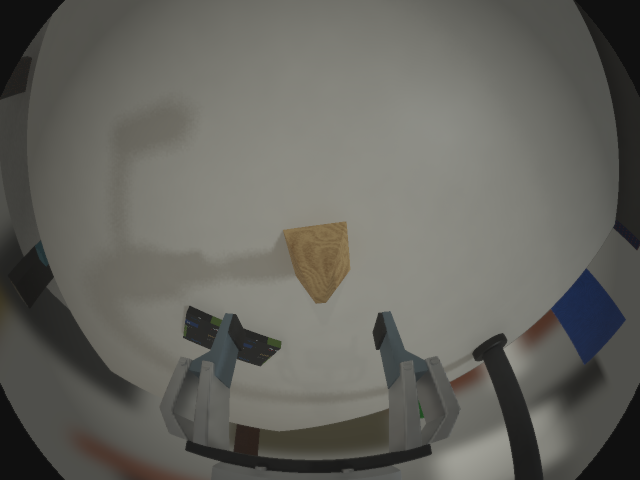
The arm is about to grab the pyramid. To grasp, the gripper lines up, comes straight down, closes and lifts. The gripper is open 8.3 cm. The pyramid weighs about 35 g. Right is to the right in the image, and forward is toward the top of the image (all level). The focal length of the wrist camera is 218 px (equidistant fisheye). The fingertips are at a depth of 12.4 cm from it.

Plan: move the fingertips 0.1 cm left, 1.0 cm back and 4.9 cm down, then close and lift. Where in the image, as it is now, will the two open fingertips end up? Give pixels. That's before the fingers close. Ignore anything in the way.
[257, 281] and [360, 279]

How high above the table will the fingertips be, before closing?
2.8 cm

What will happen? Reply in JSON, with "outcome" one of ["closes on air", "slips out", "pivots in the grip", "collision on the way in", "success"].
{"outcome": "success"}
